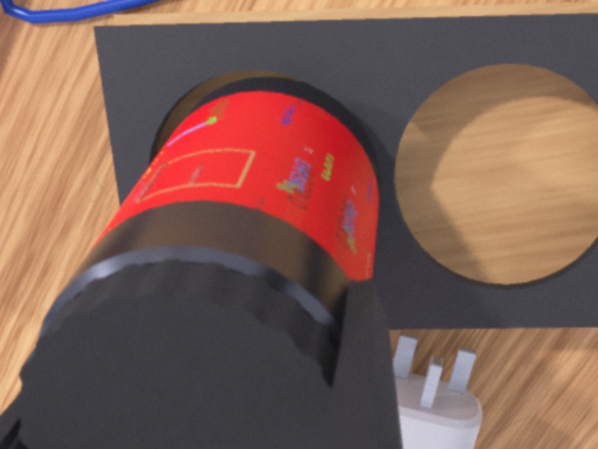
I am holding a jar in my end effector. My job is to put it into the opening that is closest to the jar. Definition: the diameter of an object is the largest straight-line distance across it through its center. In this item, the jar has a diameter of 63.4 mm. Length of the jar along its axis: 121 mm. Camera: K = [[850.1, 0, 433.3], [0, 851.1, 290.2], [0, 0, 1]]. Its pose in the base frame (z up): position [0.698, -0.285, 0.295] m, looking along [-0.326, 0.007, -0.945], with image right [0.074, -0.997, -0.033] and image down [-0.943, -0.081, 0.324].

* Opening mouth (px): [260, 186]
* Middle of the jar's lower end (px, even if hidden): [277, 176]
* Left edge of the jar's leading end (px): [180, 178]
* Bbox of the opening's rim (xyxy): [148, 70, 372, 292]
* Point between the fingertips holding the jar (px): [219, 336]
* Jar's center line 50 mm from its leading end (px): [249, 253]
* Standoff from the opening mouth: 6 mm
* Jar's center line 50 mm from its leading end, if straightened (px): [236, 216]
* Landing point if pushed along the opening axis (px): [281, 172]
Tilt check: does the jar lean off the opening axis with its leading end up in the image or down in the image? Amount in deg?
Up, 11°
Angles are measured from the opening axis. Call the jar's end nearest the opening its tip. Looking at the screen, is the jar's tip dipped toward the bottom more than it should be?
No
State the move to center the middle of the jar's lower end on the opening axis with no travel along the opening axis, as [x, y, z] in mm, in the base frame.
[-4.8, 6.5, 0.0]
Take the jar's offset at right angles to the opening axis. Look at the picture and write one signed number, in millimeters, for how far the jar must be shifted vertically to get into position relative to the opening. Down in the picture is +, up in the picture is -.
+4 mm
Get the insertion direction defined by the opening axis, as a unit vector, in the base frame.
[0.00, 0.00, -1.00]
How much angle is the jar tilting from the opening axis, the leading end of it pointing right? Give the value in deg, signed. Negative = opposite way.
-3
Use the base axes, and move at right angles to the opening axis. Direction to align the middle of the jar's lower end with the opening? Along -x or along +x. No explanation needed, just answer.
-x
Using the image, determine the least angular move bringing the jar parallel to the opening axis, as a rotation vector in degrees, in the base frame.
[-4, 11, 0]
